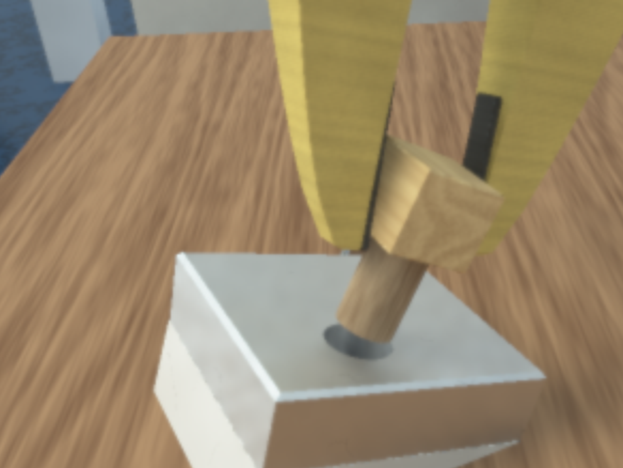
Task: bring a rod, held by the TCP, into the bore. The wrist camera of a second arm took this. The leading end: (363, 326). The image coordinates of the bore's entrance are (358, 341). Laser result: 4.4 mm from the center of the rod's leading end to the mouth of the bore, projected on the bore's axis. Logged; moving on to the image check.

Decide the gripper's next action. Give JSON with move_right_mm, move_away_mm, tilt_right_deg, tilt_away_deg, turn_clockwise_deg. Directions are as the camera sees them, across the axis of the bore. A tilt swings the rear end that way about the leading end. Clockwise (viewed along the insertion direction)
{"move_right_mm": -0.4, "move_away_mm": 0.7, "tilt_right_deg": -11, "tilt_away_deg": -6, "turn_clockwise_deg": 0}
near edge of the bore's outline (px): (354, 357)
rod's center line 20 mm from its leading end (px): (401, 249)
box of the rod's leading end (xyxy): [335, 310, 391, 343]
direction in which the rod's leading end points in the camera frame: [-0.41, 0.79, 0.45]
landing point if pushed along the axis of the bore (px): (359, 342)
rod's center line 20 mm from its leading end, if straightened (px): (384, 245)
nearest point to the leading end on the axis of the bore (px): (362, 324)
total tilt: 12.2°
